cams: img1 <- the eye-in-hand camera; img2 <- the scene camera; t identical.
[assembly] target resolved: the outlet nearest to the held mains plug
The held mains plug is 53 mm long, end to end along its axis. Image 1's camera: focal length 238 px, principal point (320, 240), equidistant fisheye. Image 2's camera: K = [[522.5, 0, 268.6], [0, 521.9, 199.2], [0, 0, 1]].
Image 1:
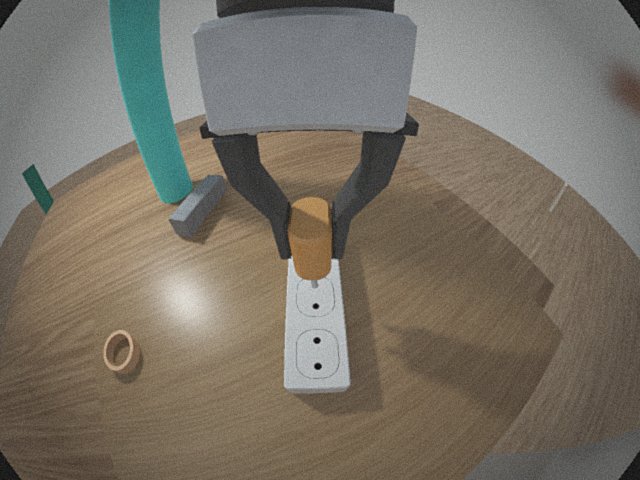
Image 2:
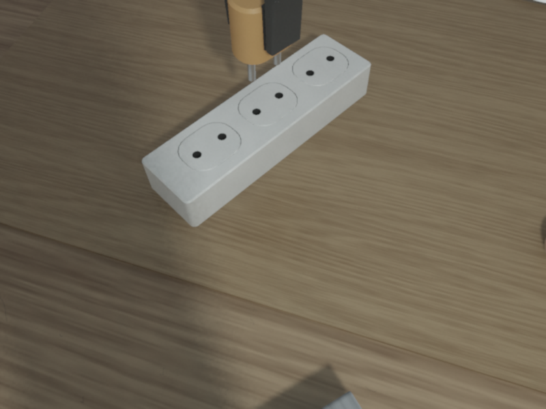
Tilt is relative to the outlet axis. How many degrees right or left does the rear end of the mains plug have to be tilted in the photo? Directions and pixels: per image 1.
2° right.

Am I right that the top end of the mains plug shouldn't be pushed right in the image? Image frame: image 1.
No

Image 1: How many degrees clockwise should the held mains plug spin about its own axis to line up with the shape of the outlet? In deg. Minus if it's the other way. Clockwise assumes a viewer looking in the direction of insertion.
-2
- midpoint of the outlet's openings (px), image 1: (315, 295)
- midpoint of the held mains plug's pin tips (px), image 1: (314, 274)
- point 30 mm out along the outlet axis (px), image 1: (314, 273)
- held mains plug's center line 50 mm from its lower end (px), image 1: (310, 220)
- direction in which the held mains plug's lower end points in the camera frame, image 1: [0.03, 0.68, 0.73]
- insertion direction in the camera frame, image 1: [0.00, 0.68, 0.73]
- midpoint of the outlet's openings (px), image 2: (267, 103)
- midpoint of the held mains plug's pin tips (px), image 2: (264, 71)
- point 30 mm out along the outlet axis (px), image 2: (265, 66)
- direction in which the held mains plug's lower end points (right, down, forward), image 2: [0.01, 0.53, 0.85]
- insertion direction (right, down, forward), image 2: [0.04, 0.55, 0.83]
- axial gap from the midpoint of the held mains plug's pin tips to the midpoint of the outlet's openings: 27.1 mm
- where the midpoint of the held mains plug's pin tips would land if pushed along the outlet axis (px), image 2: (266, 104)
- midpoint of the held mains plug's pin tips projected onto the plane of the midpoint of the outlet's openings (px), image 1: (315, 294)
